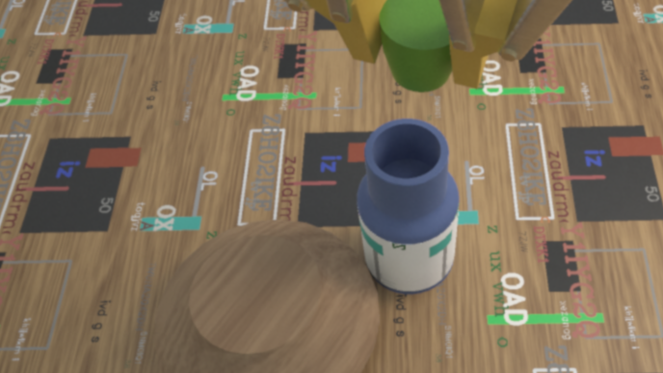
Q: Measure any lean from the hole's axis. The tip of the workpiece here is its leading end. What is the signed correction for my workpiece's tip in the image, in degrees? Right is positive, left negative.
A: 2°
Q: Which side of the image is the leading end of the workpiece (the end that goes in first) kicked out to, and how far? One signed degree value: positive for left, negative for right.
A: 2°
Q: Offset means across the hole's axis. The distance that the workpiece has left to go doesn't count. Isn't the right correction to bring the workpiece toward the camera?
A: Yes
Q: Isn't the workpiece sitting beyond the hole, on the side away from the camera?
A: Yes
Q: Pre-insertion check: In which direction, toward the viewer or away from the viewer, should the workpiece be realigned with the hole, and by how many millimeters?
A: Toward the viewer, 5.8 mm
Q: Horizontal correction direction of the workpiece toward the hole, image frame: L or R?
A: L
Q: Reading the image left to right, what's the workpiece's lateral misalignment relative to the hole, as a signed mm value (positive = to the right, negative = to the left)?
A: +6.3 mm
